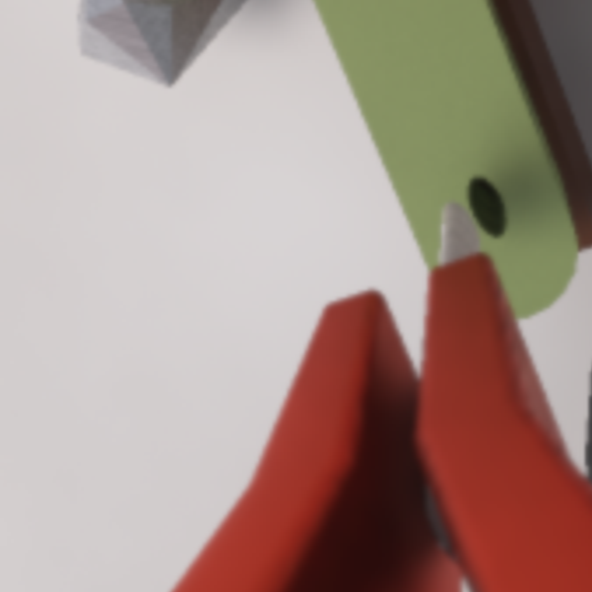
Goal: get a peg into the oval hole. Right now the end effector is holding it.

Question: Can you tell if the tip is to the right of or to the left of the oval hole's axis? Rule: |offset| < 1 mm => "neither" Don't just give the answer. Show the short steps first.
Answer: Tip at [461, 231], oval hole at [487, 207]
Gap along the axis ≈ 5.4 mm
Pushed straight in, it lands at [461, 217]
Its miss has a component of 25.8 px to the left
Scale that way ≈ 7.41 px/mm
Offset = 25.8 / 7.41 = 3.5 mm
Final answer: left
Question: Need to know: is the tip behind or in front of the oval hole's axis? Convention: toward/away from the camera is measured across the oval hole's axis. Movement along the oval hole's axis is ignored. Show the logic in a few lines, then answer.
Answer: Tip at [461, 231], oval hole at [487, 207]
Gap along the axis ≈ 5.4 mm
Pushed straight in, it lands at [461, 217]
Its miss has a component of 10.4 px away from the viewer
Scale that way ≈ 6.96 px/mm
Offset = 10.4 / 6.96 = 1.5 mm
Final answer: behind
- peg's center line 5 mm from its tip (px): [461, 245]
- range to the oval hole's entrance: 15.3 cm
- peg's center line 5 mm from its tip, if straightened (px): [461, 245]
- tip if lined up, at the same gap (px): [488, 220]
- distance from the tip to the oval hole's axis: 3.8 mm
